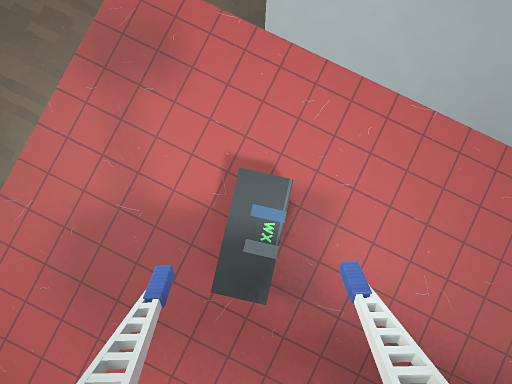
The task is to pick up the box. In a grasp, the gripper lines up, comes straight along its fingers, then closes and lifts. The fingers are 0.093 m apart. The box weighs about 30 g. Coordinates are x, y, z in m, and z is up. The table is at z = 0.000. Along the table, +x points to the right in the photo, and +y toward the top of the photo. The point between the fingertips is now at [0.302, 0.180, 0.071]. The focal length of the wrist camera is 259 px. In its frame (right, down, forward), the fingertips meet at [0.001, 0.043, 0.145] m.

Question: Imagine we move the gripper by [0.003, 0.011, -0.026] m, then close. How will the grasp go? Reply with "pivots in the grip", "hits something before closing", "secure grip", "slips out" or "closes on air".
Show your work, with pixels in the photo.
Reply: Open fingertips: [190, 243] and [330, 240]
Their height above the table: 0.045 m
Way in: clear.
Between the pads: nothing. They close 0.011 m short of it.
Answer: closes on air

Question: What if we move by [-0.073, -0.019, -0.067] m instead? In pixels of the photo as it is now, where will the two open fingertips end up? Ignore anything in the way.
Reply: [109, 273] and [224, 270]

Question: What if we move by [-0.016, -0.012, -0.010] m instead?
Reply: [151, 285] and [307, 282]

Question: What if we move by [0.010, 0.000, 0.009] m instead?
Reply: [187, 274] and [364, 270]

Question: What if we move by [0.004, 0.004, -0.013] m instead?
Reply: [187, 257] and [340, 254]
